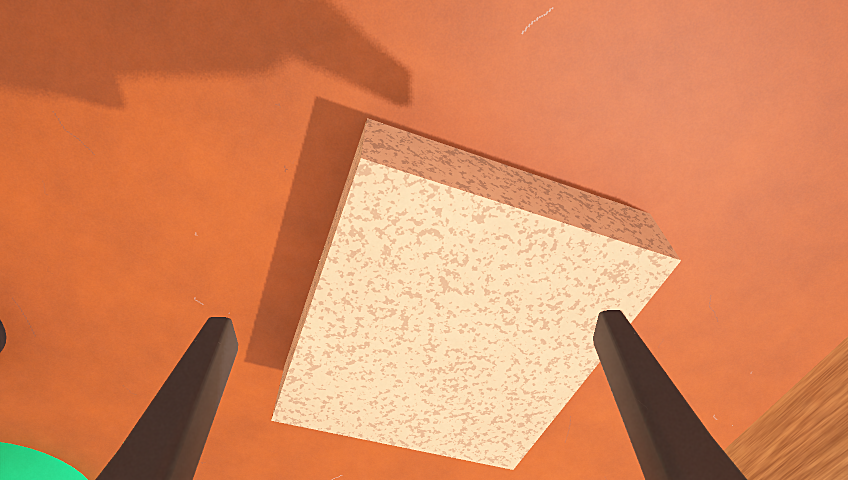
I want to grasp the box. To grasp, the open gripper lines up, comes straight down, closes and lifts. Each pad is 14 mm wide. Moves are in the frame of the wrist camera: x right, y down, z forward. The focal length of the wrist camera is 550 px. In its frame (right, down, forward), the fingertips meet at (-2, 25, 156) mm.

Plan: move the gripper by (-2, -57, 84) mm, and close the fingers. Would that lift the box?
No.

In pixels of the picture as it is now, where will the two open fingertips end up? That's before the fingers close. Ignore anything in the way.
(296, 168) and (530, 165)
